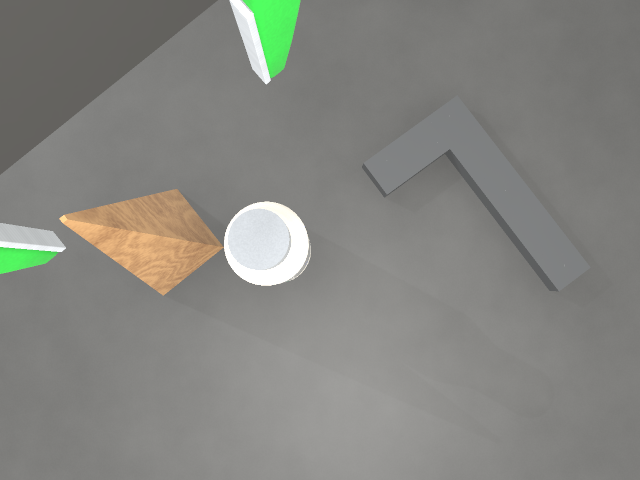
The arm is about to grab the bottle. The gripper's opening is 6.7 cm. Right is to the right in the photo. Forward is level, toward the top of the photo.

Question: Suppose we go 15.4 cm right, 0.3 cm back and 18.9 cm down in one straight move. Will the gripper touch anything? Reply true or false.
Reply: true
